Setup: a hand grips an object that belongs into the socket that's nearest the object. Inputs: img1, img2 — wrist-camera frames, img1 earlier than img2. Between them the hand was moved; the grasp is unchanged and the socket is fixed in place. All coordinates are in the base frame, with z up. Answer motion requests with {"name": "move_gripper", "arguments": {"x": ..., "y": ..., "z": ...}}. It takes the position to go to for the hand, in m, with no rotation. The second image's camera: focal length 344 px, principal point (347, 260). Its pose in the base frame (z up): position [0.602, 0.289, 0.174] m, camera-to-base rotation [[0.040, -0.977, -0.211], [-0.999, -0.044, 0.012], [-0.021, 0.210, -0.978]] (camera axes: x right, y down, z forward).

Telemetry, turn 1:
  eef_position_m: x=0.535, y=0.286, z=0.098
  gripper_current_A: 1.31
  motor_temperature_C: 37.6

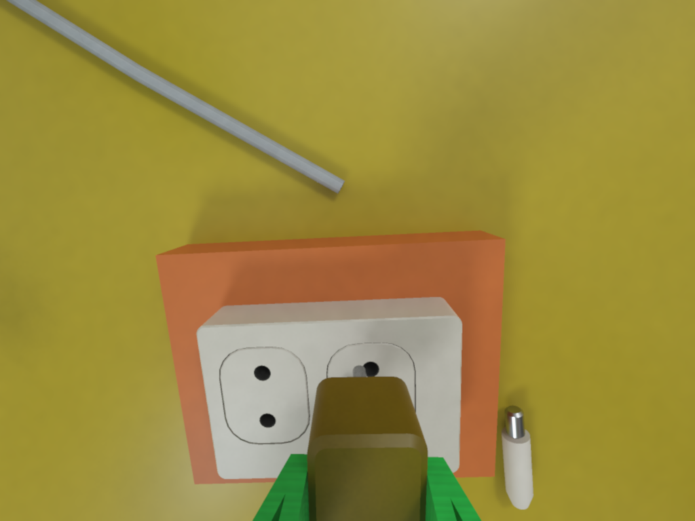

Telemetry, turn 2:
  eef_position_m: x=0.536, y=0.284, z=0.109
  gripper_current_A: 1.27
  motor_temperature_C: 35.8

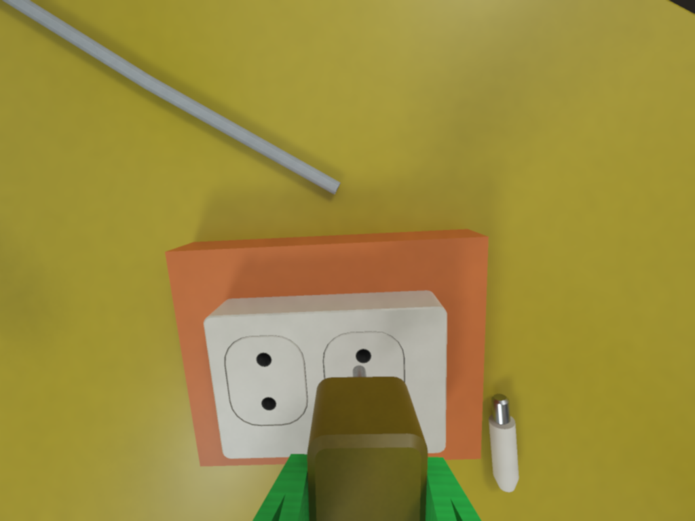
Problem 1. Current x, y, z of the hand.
x=0.536, y=0.284, z=0.109

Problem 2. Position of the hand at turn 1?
x=0.535, y=0.286, z=0.098
